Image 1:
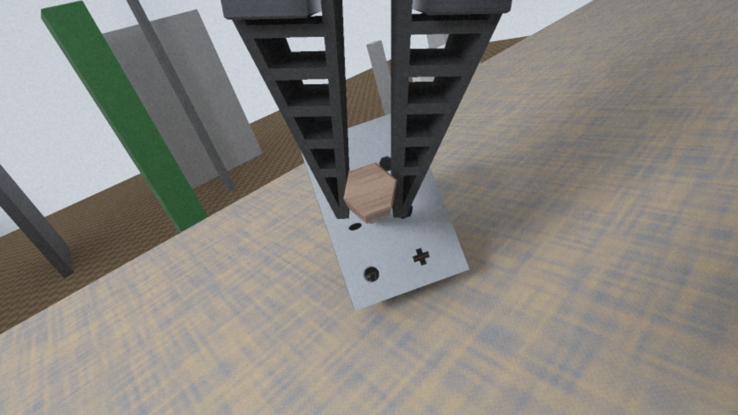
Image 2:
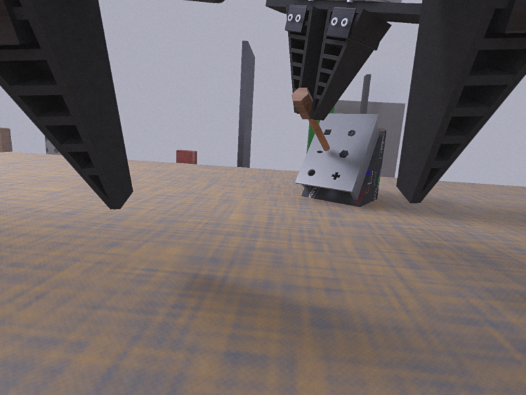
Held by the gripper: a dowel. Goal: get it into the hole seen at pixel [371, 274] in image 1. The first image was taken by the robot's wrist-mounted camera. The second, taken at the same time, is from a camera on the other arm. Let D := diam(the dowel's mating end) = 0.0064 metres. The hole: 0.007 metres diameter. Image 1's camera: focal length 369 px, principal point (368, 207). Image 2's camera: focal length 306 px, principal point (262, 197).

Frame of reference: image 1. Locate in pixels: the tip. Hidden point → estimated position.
(371, 216)
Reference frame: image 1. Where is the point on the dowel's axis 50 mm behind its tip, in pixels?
(370, 200)
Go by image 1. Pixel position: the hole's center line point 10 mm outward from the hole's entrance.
(371, 275)
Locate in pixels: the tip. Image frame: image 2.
(326, 148)
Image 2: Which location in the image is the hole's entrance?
(311, 172)
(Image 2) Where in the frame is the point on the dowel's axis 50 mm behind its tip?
(308, 112)
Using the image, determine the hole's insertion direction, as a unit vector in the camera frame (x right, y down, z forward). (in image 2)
[0.45, 0.45, 0.77]
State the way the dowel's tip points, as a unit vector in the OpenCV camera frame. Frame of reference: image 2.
[0.45, 0.45, 0.77]
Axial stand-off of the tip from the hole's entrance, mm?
5.1 mm
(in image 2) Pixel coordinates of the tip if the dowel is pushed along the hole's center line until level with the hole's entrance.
(328, 151)
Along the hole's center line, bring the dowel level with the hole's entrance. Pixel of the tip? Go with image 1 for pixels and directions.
(371, 217)
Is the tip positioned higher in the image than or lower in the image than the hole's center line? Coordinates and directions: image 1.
higher
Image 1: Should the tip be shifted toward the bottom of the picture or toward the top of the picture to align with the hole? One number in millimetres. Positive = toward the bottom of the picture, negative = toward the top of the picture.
25.9
